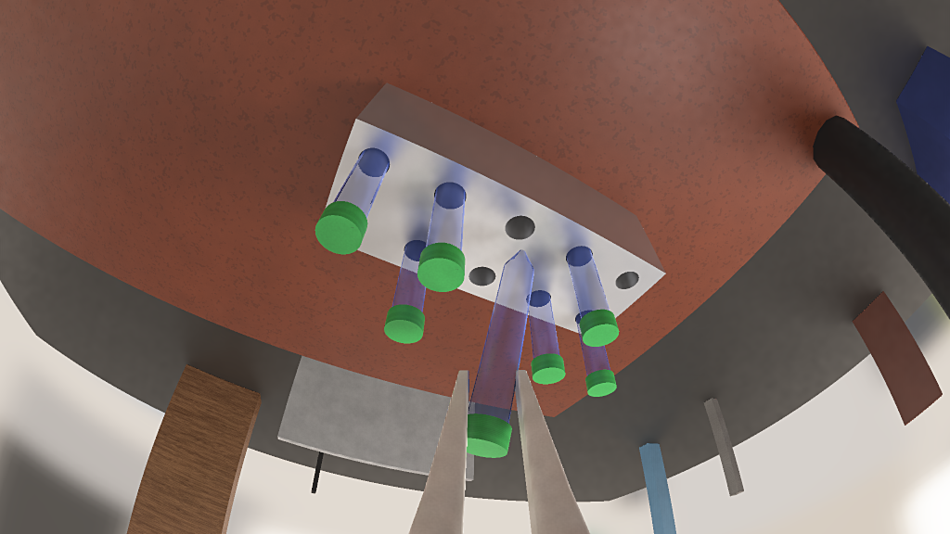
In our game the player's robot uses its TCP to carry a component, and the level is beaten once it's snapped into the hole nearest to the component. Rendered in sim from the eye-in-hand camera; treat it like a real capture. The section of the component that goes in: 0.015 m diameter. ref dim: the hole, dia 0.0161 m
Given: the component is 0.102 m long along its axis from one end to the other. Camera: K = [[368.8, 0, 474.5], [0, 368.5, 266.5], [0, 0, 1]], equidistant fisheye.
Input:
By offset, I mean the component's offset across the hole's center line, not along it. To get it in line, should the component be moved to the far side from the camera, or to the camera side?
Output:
To the camera side, 4.3 mm.

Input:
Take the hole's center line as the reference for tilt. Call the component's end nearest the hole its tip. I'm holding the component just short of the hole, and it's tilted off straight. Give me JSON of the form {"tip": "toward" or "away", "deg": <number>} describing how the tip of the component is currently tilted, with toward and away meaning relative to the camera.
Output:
{"tip": "away", "deg": 2}

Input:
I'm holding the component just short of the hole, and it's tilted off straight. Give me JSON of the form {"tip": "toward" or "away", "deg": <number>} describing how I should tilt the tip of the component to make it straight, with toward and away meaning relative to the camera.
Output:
{"tip": "toward", "deg": 2}

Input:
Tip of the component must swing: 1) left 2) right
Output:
1

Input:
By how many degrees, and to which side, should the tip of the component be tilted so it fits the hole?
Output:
12° to the left

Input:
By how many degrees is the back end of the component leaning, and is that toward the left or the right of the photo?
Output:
12°, toward the left.
